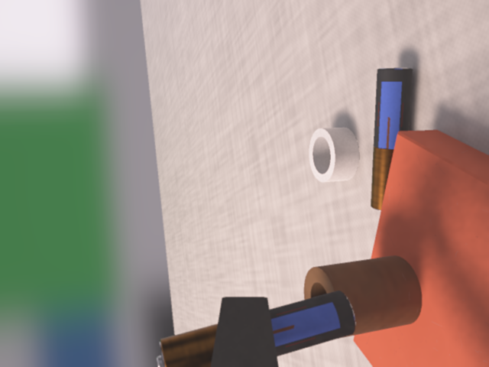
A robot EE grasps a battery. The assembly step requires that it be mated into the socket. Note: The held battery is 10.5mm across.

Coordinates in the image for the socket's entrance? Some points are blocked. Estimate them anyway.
(320, 303)
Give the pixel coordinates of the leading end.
(346, 311)
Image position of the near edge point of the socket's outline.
(329, 301)
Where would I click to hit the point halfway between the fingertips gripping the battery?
(244, 320)
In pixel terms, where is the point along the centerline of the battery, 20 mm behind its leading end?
(267, 334)
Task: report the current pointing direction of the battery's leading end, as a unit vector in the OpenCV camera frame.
[0.96, -0.20, 0.22]
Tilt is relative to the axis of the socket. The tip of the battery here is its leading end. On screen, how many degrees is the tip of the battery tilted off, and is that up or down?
5°, up
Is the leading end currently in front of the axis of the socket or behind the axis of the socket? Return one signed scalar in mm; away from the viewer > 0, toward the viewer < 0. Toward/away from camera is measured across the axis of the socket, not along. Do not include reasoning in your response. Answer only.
-15.0
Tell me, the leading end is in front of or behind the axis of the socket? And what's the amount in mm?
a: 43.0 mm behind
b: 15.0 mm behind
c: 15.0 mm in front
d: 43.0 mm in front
c
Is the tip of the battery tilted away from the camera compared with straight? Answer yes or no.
no
